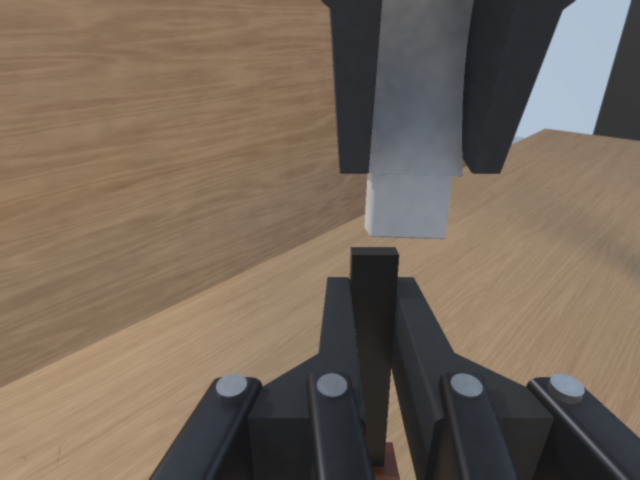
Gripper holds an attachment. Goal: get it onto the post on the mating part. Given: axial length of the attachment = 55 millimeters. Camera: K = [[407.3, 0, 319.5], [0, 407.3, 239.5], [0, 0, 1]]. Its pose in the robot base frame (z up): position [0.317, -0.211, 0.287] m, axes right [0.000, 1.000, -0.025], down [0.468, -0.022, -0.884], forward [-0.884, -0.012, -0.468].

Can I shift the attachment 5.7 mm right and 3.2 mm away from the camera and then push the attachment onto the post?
No. That move goes the wrong way. Swing the attachment's back end 8 degrees towards the camera, pivoting on its leading end. Shift the attachment 5.7 mm left and 3.2 mm away from the camera. Then slide it straight on.

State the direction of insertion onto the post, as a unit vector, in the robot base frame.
[0.14, -0.02, -0.99]

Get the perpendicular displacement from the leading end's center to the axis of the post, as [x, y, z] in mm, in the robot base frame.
[-4.1, -5.1, -0.5]

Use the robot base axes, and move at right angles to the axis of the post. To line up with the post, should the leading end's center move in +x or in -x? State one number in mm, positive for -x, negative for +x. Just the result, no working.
4.1

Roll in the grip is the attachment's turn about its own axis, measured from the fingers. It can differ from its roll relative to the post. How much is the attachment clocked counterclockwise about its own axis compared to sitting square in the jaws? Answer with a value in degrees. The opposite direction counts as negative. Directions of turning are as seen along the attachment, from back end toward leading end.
0

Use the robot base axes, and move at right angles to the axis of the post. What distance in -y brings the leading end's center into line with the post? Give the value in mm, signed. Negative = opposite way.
5.1

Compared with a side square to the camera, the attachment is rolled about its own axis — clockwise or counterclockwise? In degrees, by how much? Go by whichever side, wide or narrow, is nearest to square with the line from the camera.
counterclockwise, 12 degrees
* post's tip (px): (374, 250)
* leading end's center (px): (402, 233)
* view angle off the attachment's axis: 79 degrees
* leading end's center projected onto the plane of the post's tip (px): (401, 258)
